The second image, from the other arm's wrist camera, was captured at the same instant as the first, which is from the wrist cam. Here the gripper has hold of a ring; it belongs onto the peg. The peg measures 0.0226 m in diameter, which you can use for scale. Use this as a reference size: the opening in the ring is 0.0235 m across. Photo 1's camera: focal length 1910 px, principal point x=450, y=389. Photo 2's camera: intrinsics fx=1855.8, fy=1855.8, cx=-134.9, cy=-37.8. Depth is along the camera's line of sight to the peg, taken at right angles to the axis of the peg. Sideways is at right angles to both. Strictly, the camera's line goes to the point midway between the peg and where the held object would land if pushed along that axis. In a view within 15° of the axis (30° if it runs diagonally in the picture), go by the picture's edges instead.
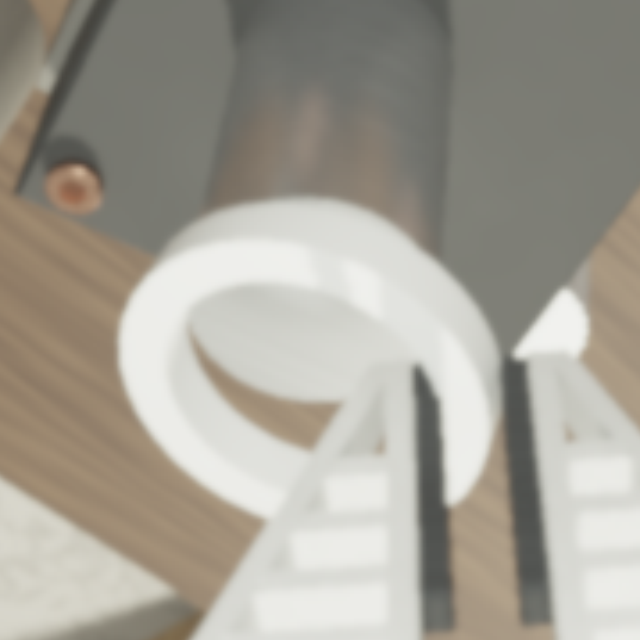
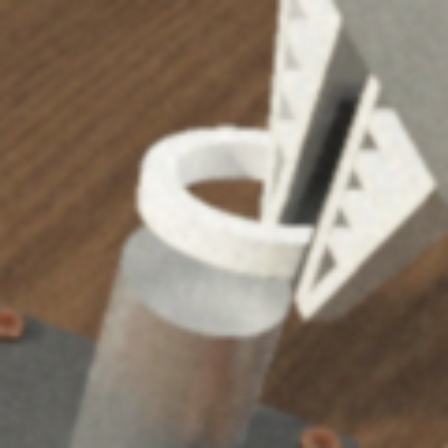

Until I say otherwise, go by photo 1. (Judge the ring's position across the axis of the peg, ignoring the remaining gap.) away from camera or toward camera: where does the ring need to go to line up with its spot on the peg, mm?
away from camera, 4.1 mm
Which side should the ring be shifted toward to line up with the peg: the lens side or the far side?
the far side
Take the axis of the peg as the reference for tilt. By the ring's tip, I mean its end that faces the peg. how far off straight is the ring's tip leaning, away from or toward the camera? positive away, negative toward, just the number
-4°
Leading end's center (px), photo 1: x=321, y=355
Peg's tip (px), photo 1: x=311, y=304
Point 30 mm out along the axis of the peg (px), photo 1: x=276, y=544
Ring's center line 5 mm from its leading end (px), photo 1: x=302, y=394
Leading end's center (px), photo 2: x=259, y=218
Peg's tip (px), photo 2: x=206, y=275
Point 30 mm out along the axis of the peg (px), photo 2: x=261, y=95
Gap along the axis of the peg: 11.8 mm
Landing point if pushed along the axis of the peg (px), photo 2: x=238, y=286
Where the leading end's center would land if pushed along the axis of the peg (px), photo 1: x=332, y=269
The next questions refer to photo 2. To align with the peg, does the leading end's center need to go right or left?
Left
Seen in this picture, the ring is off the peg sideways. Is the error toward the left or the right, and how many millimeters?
Toward the right, 4.3 mm
